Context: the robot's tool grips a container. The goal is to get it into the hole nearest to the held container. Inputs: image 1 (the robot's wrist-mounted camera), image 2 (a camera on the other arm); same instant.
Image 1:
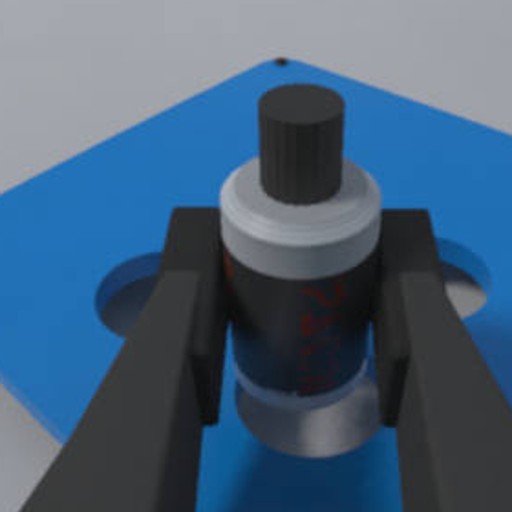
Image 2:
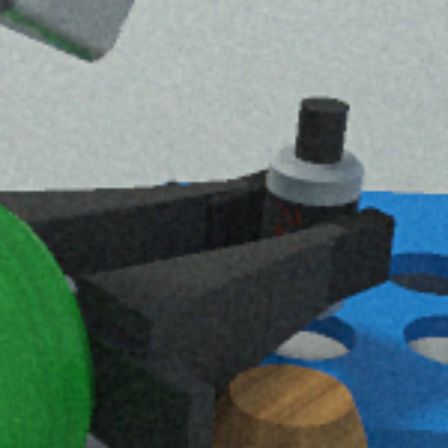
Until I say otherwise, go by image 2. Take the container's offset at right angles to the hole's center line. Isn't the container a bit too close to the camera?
No
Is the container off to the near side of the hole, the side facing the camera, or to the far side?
far
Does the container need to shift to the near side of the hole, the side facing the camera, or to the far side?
near
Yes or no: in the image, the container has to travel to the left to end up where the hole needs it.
No
